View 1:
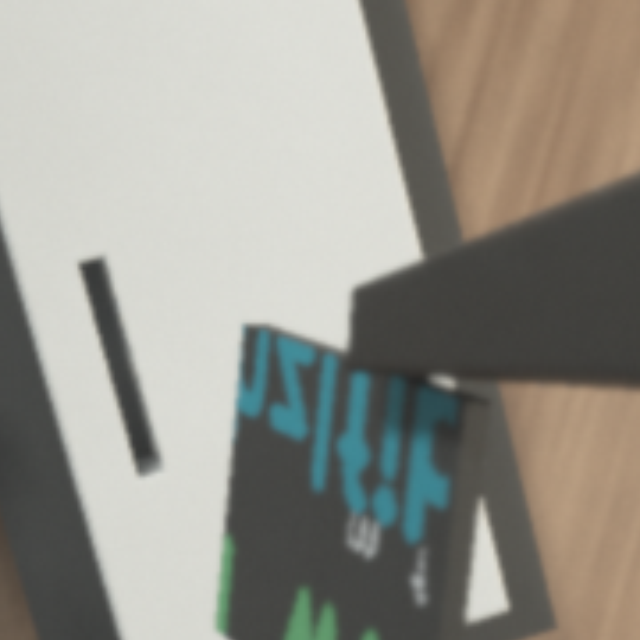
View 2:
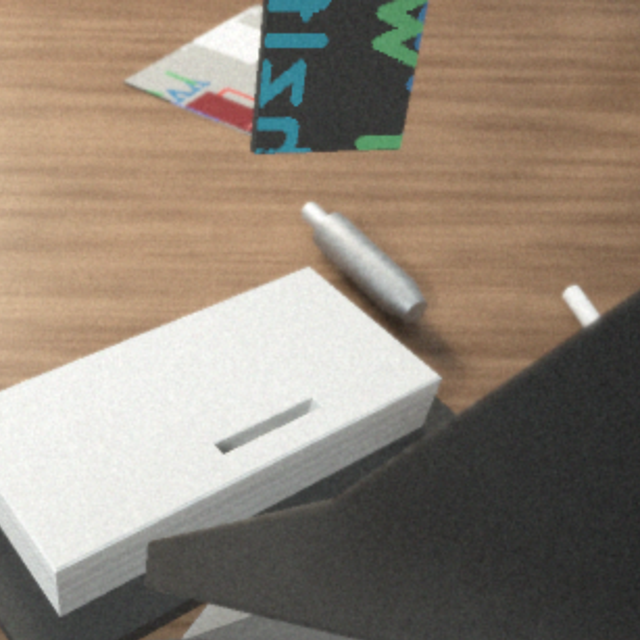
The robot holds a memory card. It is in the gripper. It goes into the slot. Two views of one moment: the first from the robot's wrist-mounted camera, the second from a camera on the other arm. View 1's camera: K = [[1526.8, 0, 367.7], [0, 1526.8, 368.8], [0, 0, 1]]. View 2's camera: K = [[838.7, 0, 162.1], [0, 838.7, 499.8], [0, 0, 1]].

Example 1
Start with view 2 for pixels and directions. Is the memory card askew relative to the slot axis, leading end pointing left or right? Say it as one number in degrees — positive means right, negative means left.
4

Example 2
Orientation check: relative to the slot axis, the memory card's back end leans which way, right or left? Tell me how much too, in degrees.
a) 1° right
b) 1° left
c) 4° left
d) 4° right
c

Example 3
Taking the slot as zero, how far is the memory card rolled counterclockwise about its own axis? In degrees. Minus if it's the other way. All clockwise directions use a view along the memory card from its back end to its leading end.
-19

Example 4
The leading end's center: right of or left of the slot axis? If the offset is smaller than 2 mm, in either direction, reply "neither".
neither

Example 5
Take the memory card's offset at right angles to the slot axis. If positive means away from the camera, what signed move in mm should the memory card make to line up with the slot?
-6 mm

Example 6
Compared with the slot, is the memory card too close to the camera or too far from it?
Too far

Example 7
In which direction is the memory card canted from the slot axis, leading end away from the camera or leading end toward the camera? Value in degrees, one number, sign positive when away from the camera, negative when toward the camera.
-15
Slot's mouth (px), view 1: (121, 368)
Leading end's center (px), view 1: (239, 477)
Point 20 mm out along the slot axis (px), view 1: (135, 387)
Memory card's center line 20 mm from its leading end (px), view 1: (360, 547)
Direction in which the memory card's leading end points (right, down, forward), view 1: [-0.47, -0.17, 0.87]
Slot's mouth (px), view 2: (269, 424)
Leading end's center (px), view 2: (326, 150)
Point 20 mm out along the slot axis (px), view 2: (285, 348)
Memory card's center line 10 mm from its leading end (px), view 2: (336, 78)
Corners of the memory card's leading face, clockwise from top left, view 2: (249, 151), (393, 146), (400, 149), (254, 154)
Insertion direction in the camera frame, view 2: [-0.04, 0.62, 0.79]
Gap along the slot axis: 5.5 cm
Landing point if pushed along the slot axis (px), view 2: (274, 402)
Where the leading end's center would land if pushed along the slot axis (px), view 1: (170, 398)

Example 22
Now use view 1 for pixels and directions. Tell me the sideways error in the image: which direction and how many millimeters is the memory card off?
Right, 5 mm

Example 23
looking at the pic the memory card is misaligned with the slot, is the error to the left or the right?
to the right
